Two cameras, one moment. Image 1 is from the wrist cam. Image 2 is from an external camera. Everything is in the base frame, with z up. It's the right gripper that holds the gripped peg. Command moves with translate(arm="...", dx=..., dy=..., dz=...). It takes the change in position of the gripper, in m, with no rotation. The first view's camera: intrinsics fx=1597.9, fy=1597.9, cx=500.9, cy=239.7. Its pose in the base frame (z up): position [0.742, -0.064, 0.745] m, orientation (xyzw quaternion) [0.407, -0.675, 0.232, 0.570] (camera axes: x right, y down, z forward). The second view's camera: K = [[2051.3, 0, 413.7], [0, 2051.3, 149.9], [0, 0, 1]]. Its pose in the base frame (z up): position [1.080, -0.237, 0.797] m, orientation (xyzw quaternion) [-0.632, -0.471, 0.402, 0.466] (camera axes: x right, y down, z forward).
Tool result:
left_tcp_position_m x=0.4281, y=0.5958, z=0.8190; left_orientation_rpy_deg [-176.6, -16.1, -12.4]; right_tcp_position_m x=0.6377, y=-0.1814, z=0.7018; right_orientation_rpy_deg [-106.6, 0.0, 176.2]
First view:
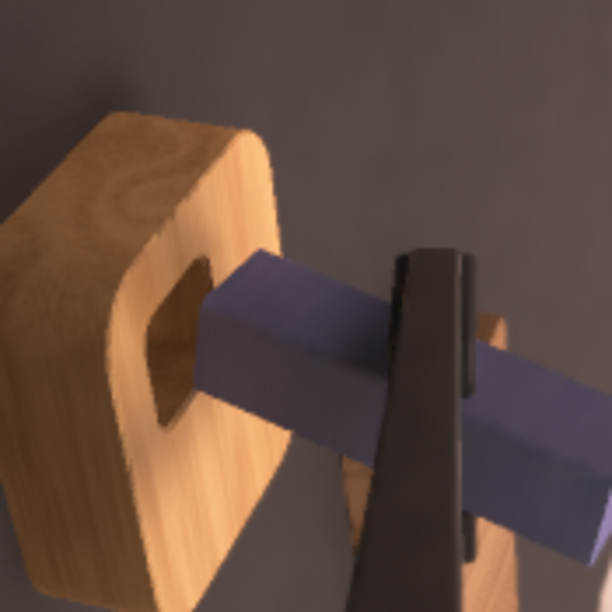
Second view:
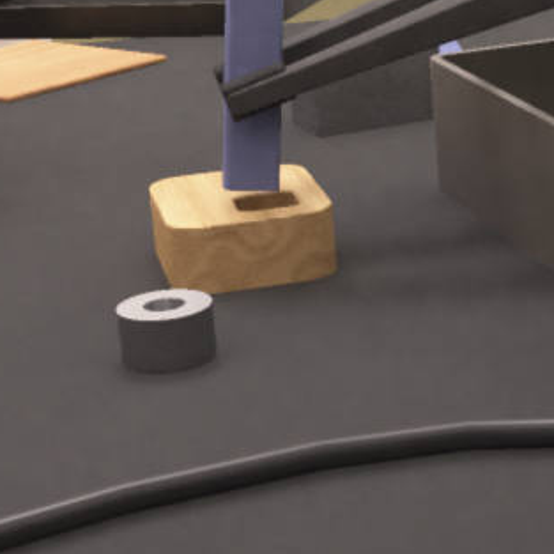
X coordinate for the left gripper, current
0.4281

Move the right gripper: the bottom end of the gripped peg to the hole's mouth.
translate(arm="right", dx=-0.0012, dy=0.0034, dz=-0.0034)

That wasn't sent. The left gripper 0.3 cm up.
translate(arm="left", dx=0.0000, dy=0.0000, dz=0.0030)

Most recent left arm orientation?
[-176.6, -16.1, -12.4]
